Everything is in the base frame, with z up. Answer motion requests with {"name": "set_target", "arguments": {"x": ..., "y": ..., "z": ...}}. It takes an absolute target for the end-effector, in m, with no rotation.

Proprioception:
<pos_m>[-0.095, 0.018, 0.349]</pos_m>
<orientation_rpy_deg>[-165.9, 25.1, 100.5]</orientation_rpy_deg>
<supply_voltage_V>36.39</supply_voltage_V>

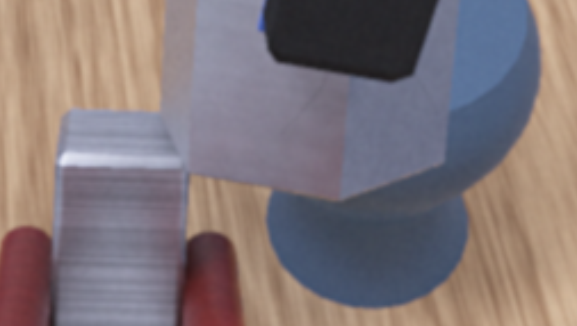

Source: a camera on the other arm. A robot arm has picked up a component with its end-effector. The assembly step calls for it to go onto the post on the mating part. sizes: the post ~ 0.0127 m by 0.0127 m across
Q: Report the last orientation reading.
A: [-165.9, 25.1, 100.5]
